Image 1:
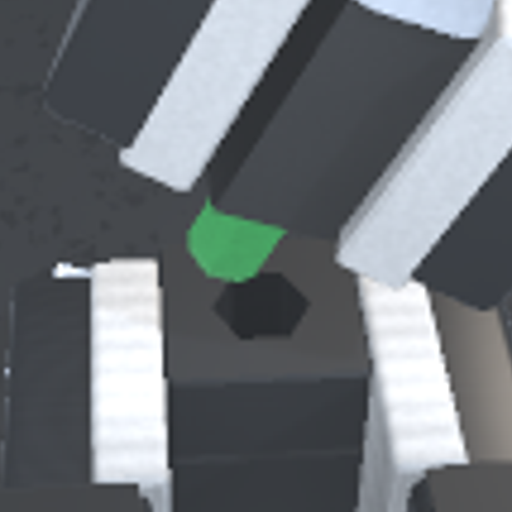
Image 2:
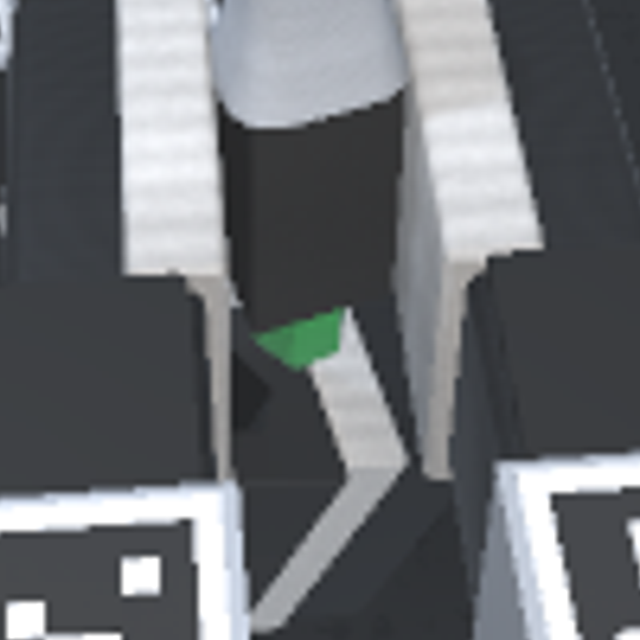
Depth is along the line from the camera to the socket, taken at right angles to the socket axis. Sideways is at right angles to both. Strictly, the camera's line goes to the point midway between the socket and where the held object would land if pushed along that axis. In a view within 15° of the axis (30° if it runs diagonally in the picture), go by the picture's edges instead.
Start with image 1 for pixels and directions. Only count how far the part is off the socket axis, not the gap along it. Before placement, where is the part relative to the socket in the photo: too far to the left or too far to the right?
It's too far to the left.

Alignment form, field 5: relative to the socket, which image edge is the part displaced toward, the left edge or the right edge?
Left edge

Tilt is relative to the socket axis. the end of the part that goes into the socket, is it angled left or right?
left

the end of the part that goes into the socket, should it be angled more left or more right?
right
